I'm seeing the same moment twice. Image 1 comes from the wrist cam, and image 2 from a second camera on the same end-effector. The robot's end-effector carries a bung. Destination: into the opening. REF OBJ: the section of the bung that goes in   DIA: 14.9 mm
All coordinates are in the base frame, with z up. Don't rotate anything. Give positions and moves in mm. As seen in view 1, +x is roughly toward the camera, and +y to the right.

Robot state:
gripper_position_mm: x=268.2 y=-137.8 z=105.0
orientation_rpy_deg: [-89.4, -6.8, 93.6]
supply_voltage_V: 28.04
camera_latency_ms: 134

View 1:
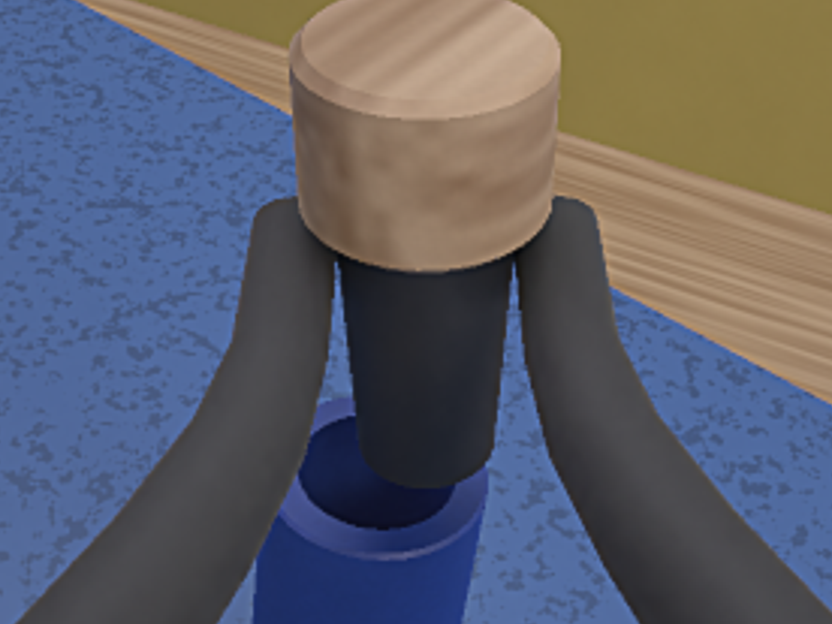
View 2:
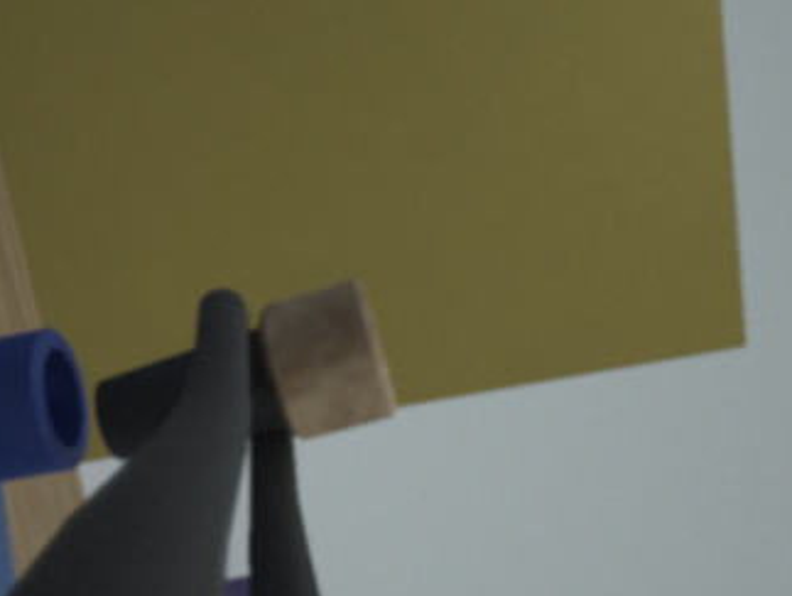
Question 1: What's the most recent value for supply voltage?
28.04 V

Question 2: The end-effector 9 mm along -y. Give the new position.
x=268.2 y=-146.8 z=105.0
